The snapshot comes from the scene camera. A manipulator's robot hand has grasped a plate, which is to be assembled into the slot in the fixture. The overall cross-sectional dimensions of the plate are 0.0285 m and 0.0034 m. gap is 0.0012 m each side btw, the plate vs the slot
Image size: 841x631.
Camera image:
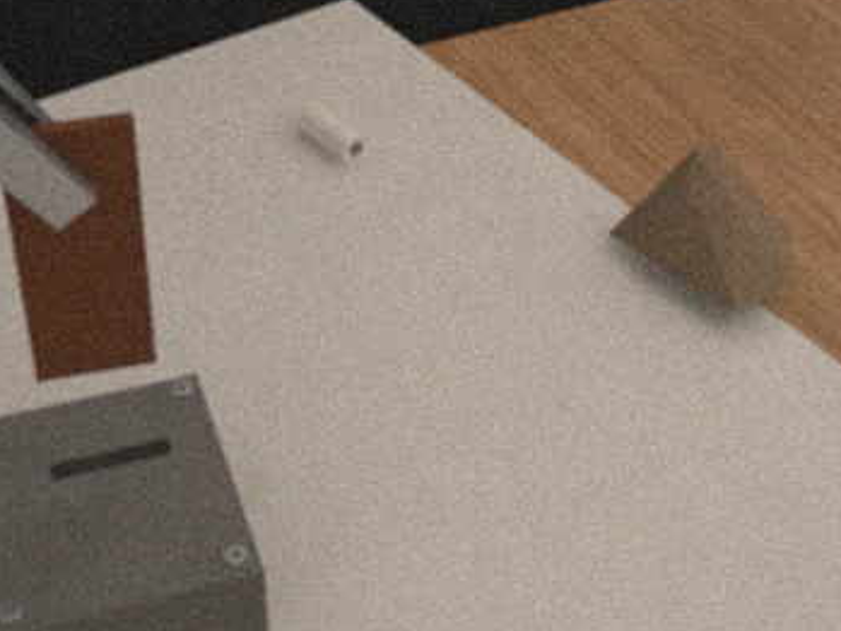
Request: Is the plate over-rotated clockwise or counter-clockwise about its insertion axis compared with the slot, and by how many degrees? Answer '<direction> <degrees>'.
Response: clockwise 3
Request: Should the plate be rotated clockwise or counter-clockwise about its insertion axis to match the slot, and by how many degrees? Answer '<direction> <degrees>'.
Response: counter-clockwise 3
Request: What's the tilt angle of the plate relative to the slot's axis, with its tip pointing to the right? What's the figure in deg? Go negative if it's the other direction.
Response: -1
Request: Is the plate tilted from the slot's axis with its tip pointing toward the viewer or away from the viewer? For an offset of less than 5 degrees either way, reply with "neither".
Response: neither
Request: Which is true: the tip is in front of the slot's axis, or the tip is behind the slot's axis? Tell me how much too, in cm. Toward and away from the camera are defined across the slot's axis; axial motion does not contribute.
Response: In front, 0.12 cm
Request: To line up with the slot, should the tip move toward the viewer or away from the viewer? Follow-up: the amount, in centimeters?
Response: Away, 0.12 cm
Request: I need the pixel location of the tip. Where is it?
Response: (96, 368)
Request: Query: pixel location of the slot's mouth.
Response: (111, 458)
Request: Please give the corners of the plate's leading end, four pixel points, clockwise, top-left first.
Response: (35, 373), (154, 353), (156, 363), (36, 383)
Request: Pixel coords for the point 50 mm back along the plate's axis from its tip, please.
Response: (74, 205)
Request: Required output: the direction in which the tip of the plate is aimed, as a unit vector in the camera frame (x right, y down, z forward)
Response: [-0.01, 0.73, 0.68]
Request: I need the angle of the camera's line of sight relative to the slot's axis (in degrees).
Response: 43 degrees
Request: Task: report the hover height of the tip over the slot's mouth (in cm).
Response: 3.29 cm
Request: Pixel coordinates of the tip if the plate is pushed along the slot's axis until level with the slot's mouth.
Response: (112, 462)
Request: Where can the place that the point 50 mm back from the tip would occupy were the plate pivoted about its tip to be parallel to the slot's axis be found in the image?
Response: (68, 199)
